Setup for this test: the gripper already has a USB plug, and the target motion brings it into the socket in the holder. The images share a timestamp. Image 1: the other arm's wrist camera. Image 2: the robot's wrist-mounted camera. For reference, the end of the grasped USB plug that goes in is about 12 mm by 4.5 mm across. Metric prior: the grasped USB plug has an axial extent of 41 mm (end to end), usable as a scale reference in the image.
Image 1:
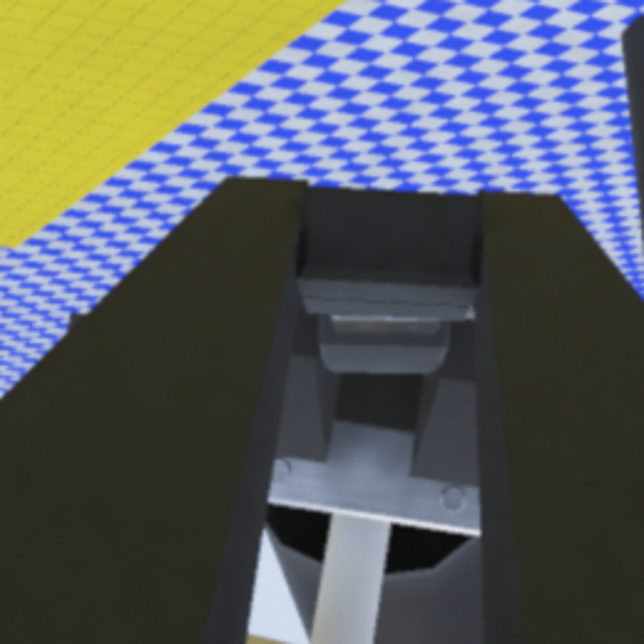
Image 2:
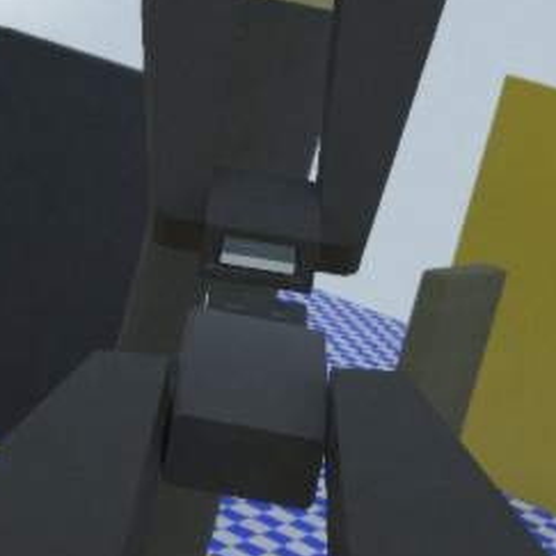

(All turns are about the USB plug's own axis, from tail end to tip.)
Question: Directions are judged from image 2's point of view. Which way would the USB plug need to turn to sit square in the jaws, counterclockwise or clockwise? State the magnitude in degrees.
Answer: Counterclockwise, 7°
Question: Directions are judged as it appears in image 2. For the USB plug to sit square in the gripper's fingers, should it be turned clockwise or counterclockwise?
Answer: Counterclockwise
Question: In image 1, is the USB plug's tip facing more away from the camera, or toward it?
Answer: Toward
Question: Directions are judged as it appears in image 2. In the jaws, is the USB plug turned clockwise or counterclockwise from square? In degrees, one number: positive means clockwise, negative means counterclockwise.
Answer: 7
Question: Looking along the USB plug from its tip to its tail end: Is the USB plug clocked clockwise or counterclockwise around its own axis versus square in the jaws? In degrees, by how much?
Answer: Counterclockwise, 7°
